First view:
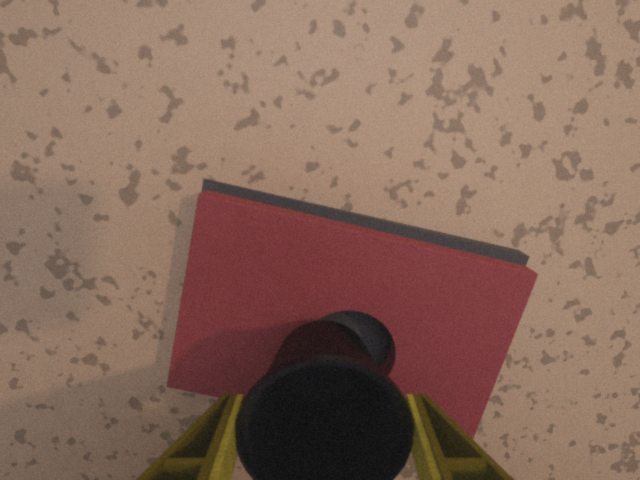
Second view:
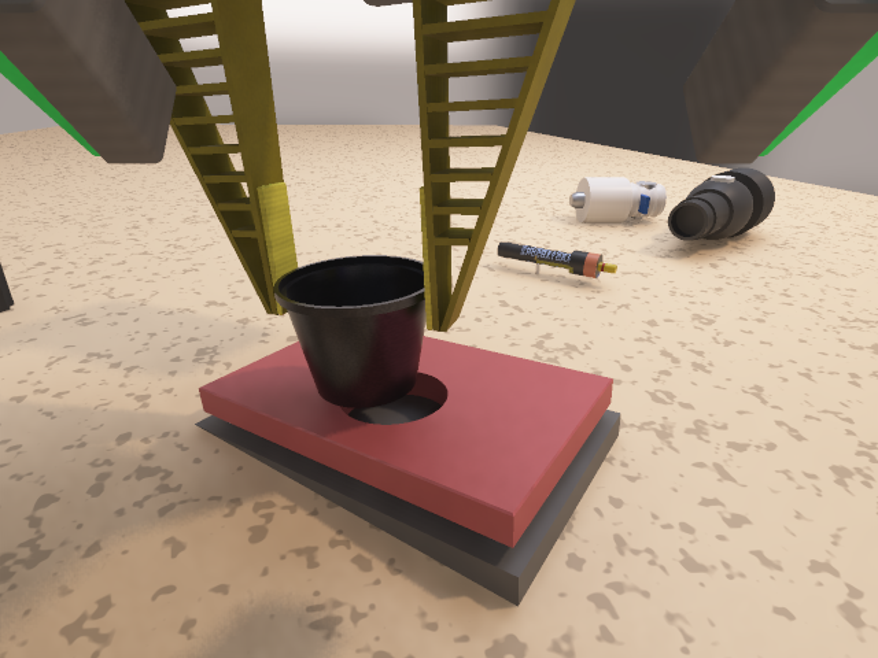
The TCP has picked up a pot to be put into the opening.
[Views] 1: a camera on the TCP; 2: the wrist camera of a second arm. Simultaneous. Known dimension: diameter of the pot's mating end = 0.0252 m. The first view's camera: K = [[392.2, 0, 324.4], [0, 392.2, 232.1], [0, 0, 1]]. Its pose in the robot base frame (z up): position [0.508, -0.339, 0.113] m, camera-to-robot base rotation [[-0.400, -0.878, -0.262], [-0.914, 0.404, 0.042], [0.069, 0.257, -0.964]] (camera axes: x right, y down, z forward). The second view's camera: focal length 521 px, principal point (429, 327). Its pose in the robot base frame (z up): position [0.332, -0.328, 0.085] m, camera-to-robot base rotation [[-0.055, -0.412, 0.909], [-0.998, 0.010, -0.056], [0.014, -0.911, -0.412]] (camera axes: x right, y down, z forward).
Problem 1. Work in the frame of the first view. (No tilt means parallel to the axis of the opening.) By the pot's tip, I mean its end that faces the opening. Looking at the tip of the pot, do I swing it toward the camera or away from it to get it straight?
Away
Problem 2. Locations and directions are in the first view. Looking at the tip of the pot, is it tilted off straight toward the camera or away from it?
Toward
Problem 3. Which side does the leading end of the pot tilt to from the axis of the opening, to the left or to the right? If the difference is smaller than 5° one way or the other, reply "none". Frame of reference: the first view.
none
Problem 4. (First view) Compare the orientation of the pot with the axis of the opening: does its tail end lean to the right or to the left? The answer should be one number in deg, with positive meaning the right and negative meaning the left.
+1.1
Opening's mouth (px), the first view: (347, 354)
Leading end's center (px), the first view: (322, 361)
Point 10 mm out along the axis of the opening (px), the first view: (350, 375)
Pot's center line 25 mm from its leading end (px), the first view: (324, 428)
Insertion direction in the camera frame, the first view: [0.00, -0.24, 0.97]
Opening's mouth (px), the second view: (393, 395)
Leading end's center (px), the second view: (367, 381)
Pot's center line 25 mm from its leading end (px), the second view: (358, 288)
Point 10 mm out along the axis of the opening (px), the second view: (391, 359)
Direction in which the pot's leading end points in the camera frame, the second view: [0.04, 0.91, 0.41]
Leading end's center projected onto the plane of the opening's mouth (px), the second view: (368, 391)
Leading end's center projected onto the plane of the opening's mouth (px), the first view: (322, 355)
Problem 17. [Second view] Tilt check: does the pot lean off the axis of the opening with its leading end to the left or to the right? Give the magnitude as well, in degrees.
Left, 0.2°
